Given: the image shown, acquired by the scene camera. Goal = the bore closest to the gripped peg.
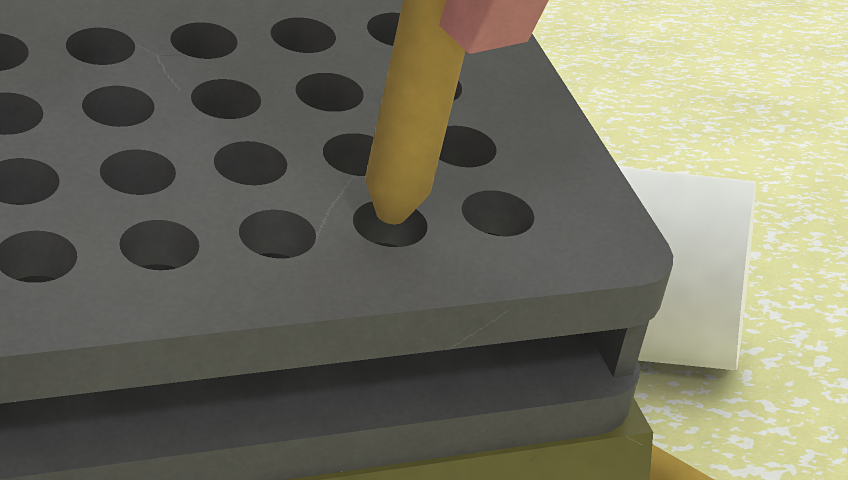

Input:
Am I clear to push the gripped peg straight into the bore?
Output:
No. Tilt the gripped peg's back end 3° left and 3° toward the camera, pivoting on its leading end. Then guide it straight in.
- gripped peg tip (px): [391, 215]
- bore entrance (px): [390, 223]
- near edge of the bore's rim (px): [386, 246]
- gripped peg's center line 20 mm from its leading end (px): [421, 81]
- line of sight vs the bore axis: 52°
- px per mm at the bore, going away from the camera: 4.8
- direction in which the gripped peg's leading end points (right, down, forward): [-0.20, 0.79, 0.58]
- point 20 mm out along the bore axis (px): [410, 93]
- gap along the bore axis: 1.3 mm
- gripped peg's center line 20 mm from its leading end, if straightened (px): [411, 84]
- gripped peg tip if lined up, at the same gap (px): [391, 215]
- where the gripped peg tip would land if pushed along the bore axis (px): [389, 223]
